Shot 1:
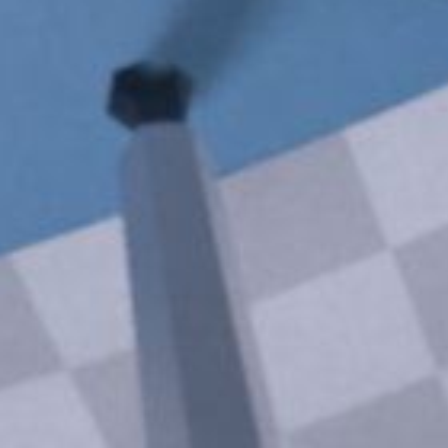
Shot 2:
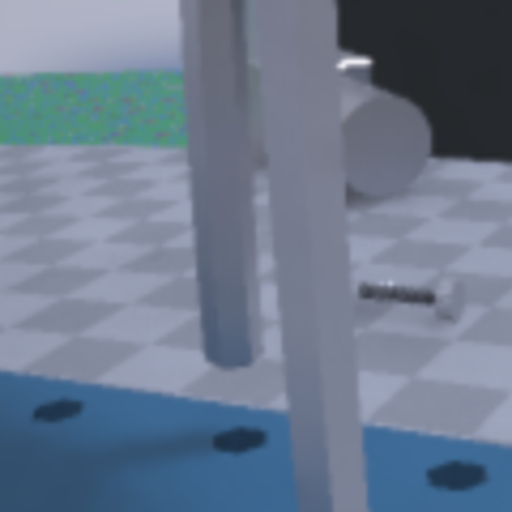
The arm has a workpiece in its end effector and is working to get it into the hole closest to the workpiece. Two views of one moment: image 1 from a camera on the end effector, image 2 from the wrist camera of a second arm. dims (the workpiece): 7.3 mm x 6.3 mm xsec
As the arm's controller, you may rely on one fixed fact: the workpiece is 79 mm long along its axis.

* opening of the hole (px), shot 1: (149, 96)
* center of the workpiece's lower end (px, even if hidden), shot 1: (163, 157)
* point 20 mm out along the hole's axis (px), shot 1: (170, 203)
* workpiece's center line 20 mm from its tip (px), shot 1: (187, 292)
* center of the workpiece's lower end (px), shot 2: (234, 359)
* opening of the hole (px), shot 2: (239, 440)
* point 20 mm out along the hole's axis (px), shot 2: (221, 285)
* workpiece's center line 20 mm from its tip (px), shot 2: (222, 198)
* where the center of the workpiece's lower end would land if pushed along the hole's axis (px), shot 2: (243, 436)
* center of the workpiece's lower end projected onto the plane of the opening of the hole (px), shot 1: (153, 106)
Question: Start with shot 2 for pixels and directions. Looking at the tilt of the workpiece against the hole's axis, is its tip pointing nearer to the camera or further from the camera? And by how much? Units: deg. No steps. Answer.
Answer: 1 deg nearer
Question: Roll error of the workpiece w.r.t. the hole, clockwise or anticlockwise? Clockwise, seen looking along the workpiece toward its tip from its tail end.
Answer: clockwise
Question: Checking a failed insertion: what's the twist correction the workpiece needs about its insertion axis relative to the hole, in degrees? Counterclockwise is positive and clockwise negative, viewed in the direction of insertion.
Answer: 22°
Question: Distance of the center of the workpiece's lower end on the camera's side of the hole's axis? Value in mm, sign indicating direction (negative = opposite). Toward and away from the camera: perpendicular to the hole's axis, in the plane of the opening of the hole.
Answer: -1
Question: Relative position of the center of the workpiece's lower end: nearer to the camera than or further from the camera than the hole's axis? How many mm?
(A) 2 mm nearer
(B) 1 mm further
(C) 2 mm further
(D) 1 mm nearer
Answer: B
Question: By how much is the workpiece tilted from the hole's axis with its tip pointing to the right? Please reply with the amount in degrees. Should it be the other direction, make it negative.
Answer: -1
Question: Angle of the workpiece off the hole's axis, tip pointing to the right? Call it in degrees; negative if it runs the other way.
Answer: -1
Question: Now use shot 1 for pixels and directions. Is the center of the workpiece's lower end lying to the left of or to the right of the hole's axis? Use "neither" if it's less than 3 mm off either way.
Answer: neither
